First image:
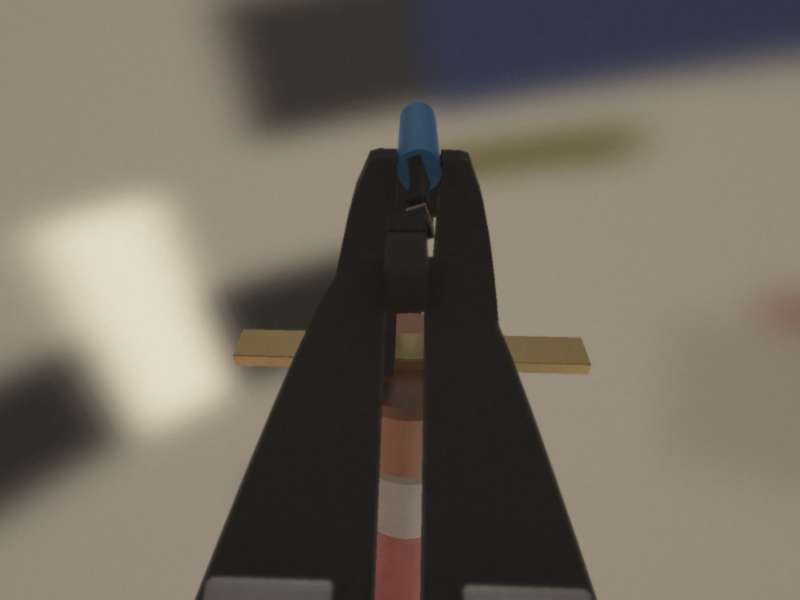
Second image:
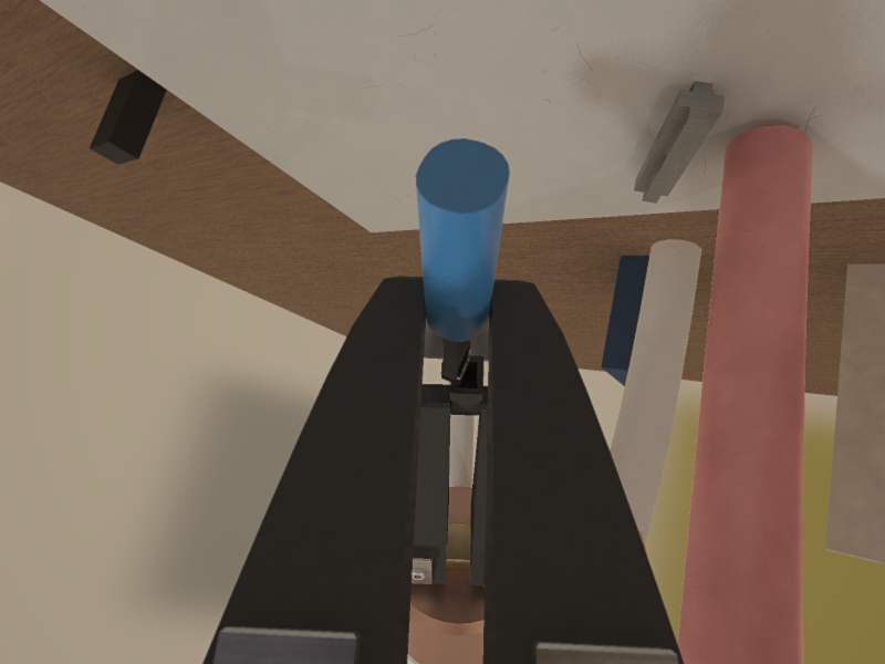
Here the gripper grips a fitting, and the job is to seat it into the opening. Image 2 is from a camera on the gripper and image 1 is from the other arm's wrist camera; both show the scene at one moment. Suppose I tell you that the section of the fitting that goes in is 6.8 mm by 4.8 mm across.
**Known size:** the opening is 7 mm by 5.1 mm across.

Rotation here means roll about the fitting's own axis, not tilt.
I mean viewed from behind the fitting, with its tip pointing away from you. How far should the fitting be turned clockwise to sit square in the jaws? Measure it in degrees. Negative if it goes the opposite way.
-20.8
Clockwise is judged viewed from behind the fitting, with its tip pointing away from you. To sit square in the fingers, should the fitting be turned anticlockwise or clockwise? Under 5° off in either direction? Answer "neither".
anticlockwise
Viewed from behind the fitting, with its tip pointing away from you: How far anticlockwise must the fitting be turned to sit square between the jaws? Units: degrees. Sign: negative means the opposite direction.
20.8
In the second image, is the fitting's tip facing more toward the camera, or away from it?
away
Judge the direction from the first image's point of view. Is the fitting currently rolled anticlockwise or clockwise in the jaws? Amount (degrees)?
anticlockwise, 20.8°
